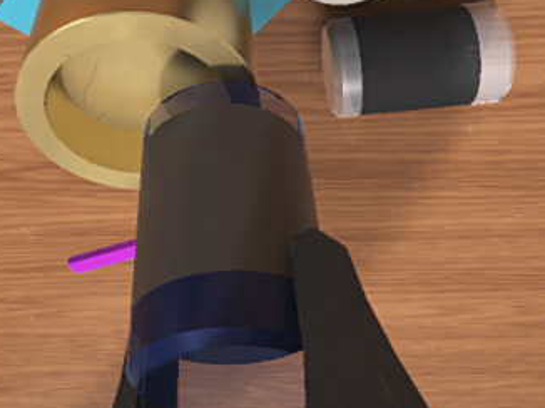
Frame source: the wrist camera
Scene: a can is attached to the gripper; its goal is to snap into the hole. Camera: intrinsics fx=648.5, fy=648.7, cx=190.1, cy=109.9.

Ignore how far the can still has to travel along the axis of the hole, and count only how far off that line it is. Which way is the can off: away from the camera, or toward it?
away
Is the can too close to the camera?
No.
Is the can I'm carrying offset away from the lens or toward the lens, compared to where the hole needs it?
It's offset away from the lens.
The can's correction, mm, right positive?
-19 mm
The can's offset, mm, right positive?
19 mm
